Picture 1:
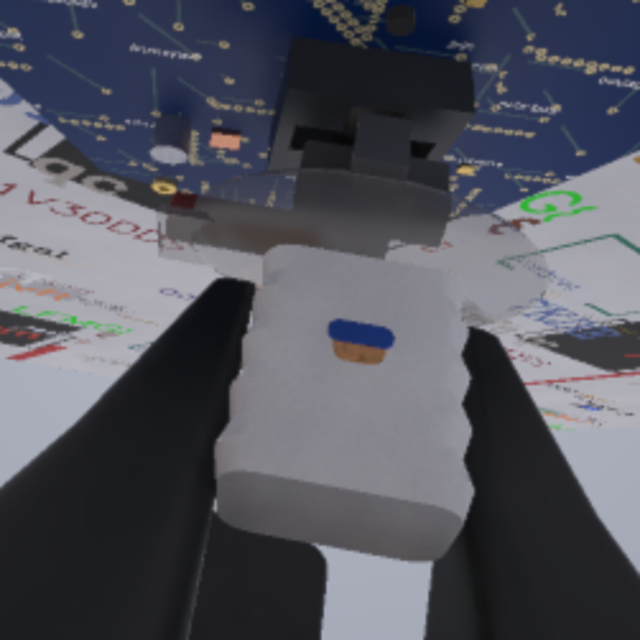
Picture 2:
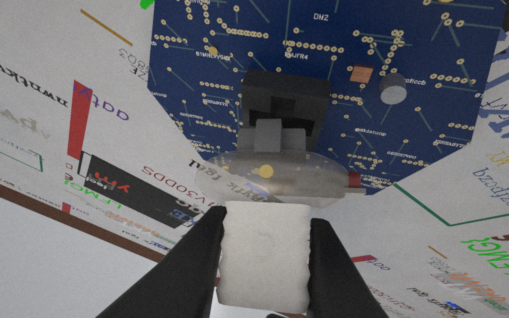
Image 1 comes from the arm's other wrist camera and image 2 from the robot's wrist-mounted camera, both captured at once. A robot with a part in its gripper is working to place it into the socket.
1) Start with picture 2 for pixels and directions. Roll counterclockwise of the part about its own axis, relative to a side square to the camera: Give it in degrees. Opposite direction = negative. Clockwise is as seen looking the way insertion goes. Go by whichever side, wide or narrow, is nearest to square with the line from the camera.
7
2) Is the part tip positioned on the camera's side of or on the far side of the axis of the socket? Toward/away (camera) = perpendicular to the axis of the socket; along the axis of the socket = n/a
Far side
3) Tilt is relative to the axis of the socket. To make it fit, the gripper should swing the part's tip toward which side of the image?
Right
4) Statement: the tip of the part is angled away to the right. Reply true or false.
false
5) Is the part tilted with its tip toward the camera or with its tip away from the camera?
It's tilted 19° with its tip toward the camera.
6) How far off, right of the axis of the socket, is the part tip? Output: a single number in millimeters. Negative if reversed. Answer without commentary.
-2
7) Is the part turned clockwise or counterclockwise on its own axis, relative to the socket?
Counterclockwise
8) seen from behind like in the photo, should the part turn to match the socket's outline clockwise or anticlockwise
clockwise
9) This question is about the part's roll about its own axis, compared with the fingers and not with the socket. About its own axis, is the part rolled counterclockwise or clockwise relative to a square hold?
Counterclockwise
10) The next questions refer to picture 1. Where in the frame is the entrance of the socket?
[361, 146]
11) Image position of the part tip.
[374, 168]
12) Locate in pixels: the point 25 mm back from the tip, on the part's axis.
[361, 278]
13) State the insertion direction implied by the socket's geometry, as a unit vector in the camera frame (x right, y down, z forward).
[0.04, -0.89, 0.46]
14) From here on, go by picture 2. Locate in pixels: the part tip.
[272, 132]
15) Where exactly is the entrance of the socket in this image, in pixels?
[280, 123]
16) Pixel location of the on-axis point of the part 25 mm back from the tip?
[268, 196]
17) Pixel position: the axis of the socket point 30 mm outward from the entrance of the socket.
[263, 186]
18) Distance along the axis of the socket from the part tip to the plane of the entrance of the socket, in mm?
5 mm
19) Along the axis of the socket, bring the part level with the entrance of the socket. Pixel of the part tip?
[274, 124]
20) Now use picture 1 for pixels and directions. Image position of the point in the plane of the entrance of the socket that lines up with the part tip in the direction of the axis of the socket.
[374, 145]
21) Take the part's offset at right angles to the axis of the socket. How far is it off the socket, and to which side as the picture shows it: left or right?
2 mm to the right
